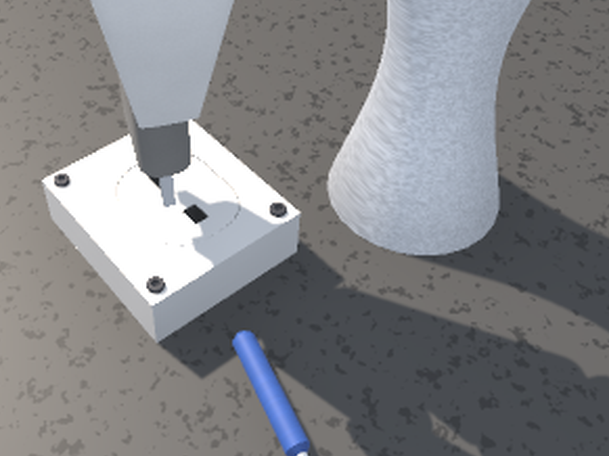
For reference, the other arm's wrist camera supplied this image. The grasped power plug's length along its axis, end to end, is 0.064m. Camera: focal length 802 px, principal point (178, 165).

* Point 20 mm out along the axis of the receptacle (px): (173, 156)
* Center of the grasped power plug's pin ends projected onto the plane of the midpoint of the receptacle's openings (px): (164, 202)
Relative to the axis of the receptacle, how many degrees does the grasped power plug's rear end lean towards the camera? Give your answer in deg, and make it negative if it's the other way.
-1
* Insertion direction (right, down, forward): [0.05, 0.71, 0.71]
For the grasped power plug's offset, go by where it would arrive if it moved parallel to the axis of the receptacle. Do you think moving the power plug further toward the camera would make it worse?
Yes
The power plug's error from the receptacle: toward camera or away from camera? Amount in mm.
Toward camera, 2.8 mm.
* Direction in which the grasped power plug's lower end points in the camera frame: [0.07, 0.72, 0.69]
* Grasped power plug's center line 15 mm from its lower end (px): (158, 147)
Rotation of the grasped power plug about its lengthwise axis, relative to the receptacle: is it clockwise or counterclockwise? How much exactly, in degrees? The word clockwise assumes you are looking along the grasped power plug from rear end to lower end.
24° clockwise
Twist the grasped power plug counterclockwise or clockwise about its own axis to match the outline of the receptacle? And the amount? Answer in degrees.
24° counterclockwise
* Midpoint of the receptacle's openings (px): (177, 196)
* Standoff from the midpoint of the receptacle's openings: 12.4 mm
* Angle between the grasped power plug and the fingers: 2°
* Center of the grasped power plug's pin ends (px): (161, 178)
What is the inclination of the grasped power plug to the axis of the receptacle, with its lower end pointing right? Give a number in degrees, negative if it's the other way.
1
